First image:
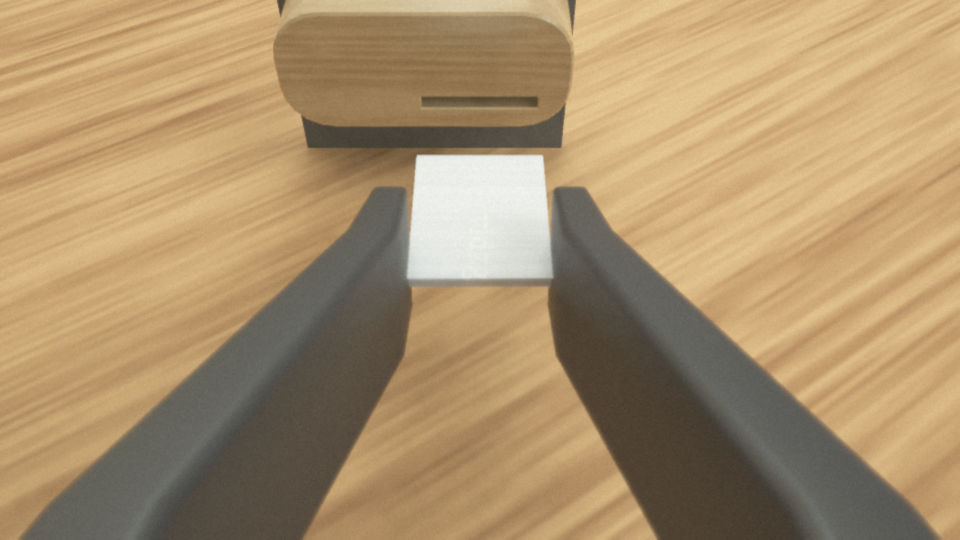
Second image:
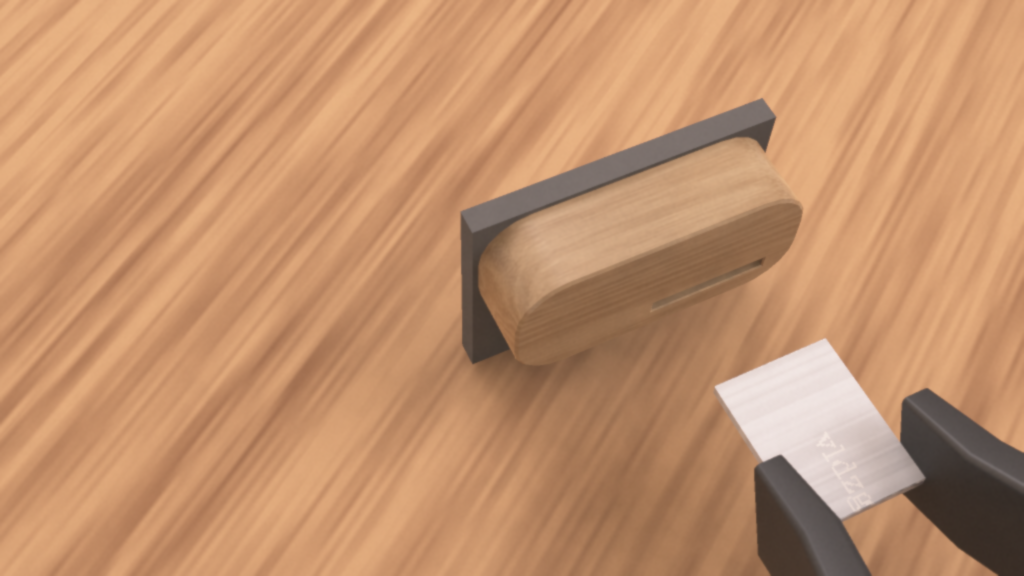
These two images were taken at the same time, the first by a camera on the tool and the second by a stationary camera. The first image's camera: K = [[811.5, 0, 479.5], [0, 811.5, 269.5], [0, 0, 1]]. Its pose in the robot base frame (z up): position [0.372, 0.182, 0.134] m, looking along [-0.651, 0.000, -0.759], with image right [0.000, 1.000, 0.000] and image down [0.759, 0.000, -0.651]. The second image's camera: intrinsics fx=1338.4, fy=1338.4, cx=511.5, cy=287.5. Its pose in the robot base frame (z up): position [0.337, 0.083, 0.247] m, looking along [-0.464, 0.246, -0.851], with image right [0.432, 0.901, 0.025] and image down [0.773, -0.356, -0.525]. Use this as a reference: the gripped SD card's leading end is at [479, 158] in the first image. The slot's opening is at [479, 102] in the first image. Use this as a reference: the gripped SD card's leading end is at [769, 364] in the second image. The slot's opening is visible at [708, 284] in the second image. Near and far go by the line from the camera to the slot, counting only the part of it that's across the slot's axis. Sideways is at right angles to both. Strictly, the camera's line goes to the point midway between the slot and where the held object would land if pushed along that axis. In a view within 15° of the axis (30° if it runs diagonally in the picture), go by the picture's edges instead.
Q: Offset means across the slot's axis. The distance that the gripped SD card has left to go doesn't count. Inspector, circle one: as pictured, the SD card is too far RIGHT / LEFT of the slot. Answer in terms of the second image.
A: Right
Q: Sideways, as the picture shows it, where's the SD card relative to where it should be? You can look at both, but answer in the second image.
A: Too far right
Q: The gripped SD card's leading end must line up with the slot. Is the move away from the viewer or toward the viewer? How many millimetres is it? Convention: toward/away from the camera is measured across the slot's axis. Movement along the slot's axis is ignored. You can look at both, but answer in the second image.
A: away, 3.0 mm
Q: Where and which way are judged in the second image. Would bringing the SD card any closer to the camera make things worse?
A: Yes
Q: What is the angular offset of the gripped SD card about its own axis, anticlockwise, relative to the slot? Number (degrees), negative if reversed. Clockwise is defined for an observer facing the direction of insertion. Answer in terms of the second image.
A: 0.0
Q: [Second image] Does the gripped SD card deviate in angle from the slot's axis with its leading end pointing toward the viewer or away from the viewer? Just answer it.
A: away
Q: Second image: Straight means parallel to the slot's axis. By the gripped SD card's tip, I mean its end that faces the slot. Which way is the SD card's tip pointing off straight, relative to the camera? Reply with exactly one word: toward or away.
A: away
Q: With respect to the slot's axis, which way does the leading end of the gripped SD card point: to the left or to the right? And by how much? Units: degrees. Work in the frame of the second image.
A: left, 1.0°
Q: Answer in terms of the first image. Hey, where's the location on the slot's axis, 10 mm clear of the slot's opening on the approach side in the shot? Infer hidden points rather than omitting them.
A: [479, 133]
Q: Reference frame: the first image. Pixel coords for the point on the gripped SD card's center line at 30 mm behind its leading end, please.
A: [480, 274]
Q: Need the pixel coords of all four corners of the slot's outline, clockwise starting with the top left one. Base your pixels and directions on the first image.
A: [420, 97], [538, 97], [537, 108], [421, 108]
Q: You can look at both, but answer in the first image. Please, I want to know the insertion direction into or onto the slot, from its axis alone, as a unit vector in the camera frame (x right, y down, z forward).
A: [0.00, -0.76, 0.65]
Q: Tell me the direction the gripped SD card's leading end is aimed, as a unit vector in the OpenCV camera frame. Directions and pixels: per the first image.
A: [0.00, -0.73, 0.68]
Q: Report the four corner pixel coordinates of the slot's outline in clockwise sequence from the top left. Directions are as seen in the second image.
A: [653, 303], [764, 258], [761, 265], [651, 311]
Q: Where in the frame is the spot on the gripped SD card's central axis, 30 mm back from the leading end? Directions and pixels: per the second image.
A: [860, 499]
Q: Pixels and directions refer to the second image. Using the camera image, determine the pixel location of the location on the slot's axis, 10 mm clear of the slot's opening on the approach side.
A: [734, 324]
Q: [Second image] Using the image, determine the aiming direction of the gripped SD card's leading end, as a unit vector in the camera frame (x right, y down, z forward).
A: [-0.43, -0.75, 0.50]
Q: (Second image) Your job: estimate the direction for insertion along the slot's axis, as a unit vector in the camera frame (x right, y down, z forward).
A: [-0.43, -0.77, 0.46]
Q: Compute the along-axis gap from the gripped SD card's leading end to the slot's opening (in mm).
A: 21.5 mm
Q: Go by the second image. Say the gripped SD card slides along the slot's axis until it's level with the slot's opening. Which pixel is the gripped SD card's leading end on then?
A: [711, 275]
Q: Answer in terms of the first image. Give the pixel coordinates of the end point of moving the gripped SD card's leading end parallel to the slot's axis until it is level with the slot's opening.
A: [479, 90]
